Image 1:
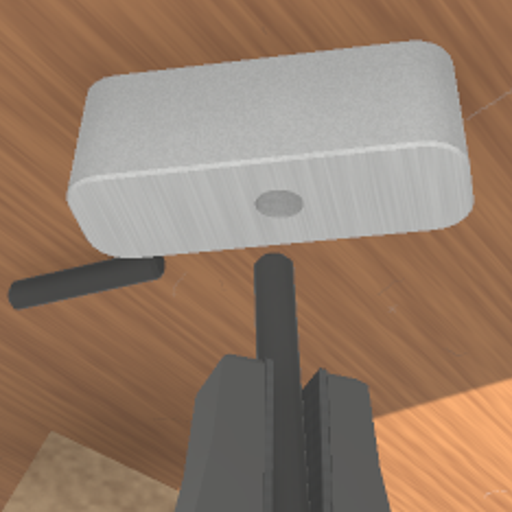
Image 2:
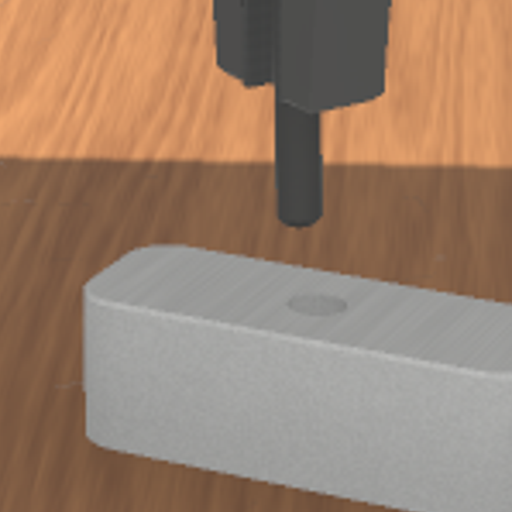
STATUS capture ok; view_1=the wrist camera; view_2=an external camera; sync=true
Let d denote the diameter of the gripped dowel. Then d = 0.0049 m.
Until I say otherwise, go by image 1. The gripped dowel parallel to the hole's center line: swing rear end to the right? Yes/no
No

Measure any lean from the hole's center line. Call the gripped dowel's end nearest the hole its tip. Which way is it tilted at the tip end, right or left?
left

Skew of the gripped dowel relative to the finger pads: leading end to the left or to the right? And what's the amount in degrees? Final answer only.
Left, 4°

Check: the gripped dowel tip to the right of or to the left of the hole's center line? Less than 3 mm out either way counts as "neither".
neither

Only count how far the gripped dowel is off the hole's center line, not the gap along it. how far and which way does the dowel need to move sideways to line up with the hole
0.7 mm right

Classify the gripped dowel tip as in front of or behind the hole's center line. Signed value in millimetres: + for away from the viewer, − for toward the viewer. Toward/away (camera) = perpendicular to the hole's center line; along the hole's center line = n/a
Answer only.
-4.7

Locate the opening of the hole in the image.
[279, 204]

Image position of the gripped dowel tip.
[273, 259]

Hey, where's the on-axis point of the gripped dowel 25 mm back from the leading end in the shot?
[284, 489]

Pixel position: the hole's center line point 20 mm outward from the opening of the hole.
[277, 354]

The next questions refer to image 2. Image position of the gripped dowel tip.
[299, 223]

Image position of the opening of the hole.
[317, 304]

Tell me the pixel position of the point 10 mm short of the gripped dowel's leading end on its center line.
[298, 129]

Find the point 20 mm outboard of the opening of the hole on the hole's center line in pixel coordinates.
[321, 125]

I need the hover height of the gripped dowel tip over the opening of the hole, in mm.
10.7 mm

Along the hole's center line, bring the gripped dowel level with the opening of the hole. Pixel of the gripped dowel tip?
[297, 319]

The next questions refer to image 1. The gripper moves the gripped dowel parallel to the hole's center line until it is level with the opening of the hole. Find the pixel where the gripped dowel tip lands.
[274, 183]

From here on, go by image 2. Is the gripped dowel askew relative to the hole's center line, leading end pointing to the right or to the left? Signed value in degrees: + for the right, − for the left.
2
